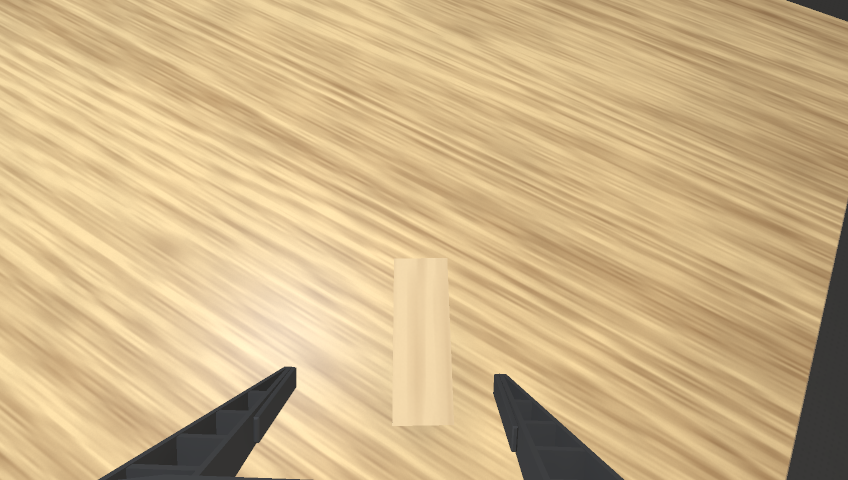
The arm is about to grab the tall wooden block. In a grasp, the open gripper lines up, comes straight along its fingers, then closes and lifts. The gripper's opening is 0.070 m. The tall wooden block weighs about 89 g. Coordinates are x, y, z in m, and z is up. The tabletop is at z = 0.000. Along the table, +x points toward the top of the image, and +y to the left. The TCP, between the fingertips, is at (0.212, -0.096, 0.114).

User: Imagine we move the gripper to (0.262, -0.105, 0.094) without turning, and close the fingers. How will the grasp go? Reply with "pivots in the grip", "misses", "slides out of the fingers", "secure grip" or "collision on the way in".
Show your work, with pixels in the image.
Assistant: Open fingertips: (342, 264) and (500, 269)
Their height above the table: 0.094 m
Way in: clear.
The fingers overlap it by 0.024 m from their tips.
Width at the pads: 0.021 m
Once gripped, the pads press on it head-on.
Weight: about 89 g
Center of mass: (421, 357)
The pads can hold that.
Answer: secure grip

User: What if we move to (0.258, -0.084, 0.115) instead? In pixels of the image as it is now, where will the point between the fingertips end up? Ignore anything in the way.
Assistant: (367, 259)

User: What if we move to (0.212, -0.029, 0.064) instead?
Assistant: (256, 390)

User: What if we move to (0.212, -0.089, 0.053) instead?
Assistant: (387, 392)

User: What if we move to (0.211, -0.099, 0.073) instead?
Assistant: (407, 390)

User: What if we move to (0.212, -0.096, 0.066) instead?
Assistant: (400, 389)

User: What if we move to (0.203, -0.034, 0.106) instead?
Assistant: (226, 409)

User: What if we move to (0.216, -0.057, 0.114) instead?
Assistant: (286, 369)
